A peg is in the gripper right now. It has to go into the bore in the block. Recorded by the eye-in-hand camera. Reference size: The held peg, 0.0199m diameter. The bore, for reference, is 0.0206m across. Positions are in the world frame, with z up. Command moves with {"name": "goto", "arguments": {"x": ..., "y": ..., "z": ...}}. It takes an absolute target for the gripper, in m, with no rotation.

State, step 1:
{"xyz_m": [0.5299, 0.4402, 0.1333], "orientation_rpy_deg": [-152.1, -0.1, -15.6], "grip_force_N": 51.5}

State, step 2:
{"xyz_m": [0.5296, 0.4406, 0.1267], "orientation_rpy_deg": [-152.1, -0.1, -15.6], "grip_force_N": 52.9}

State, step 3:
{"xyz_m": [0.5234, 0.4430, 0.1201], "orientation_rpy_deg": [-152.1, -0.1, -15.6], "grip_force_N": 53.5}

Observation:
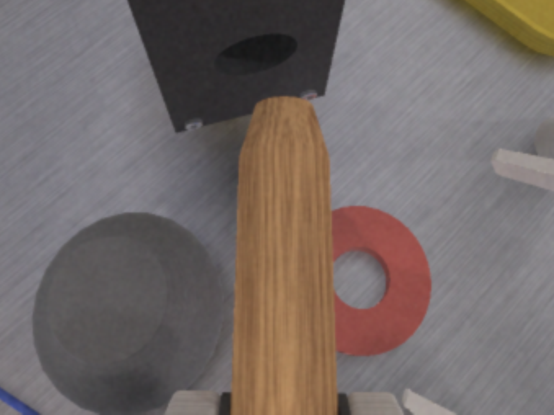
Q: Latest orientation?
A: [-152.1, -0.1, -15.6]
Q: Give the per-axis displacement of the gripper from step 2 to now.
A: [-0.0062, 0.0024, -0.0066]
